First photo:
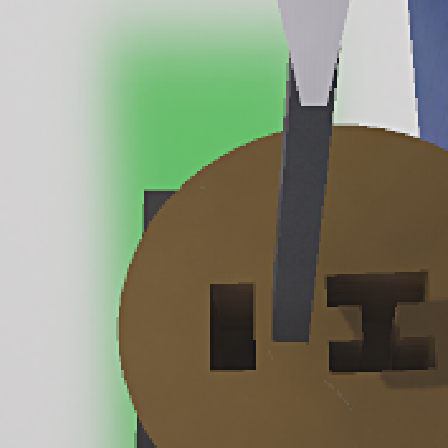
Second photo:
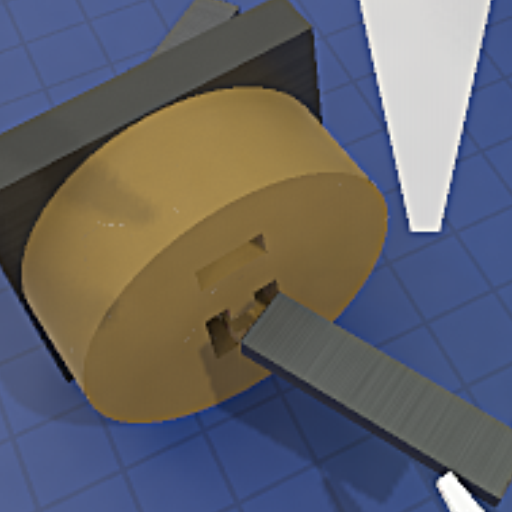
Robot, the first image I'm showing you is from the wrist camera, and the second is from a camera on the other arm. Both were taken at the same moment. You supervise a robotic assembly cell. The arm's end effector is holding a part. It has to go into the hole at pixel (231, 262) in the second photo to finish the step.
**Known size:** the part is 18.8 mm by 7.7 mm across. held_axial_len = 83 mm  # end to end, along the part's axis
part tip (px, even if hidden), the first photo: [289, 311]
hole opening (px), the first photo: [232, 326]
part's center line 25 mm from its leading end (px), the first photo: [297, 229]
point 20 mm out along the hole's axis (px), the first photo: [225, 297]
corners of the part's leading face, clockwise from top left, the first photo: [275, 282], [304, 283], [304, 342], [274, 341]
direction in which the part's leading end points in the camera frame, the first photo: [-0.07, 0.84, 0.54]
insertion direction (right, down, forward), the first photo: [0.00, 0.57, 0.82]
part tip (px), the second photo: [258, 321]
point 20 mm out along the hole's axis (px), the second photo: [270, 313]
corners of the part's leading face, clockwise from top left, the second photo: [276, 293], [276, 303], [240, 349], [240, 340]
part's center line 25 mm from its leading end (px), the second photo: [333, 365]
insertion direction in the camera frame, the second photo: [-0.60, -0.65, 0.46]
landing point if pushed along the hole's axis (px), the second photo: [234, 288]
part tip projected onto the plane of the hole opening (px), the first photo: [291, 330]

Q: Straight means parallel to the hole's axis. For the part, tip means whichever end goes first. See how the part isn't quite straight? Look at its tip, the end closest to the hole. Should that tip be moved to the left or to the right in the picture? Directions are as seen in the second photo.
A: Right

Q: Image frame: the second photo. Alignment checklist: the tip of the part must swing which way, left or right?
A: right

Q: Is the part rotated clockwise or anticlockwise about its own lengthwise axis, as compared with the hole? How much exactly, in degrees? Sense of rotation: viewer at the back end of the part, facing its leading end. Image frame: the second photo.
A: 2° clockwise

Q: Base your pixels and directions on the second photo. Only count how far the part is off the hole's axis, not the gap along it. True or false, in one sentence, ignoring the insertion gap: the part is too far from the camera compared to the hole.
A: True, it is too far from the camera.

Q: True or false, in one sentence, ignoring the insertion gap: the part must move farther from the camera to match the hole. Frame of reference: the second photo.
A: False, it must not move farther from the camera.

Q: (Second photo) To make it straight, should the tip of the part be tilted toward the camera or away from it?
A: The tip should be tilted 10° away from the camera.

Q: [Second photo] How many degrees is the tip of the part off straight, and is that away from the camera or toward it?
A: 10°, toward the camera
